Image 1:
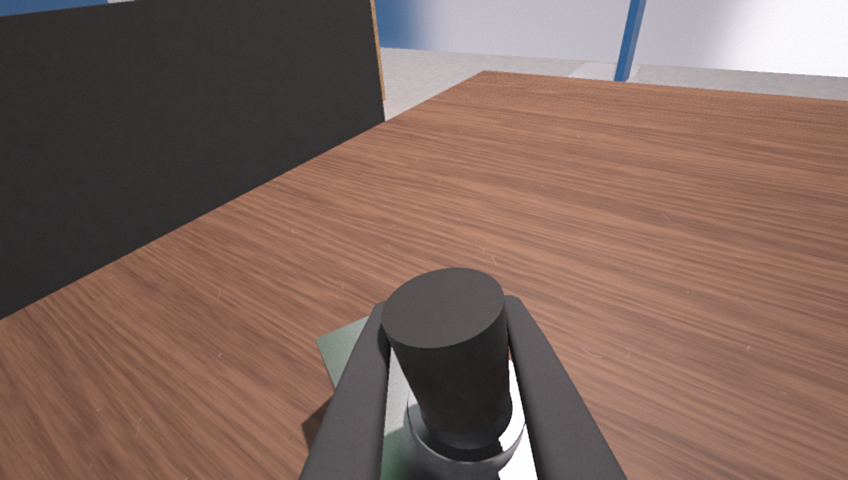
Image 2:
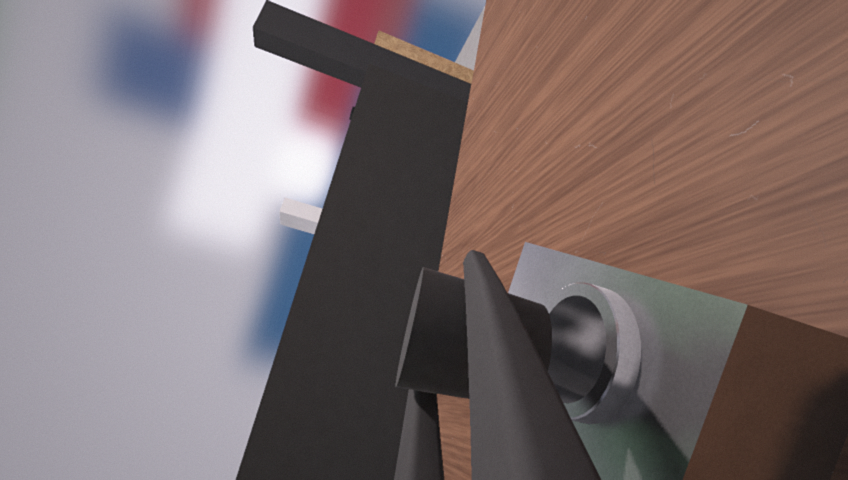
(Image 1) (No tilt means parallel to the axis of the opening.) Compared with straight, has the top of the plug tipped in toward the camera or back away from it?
It has tipped 7.1 degrees back away from the camera.
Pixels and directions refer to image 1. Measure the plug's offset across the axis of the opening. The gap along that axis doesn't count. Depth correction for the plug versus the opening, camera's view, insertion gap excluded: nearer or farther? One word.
farther
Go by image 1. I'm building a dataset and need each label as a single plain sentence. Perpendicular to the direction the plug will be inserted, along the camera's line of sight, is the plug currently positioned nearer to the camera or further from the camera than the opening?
It is positioned nearer to the camera.
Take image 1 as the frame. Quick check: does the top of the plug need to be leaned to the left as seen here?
No.
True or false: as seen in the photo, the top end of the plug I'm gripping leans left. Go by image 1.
True
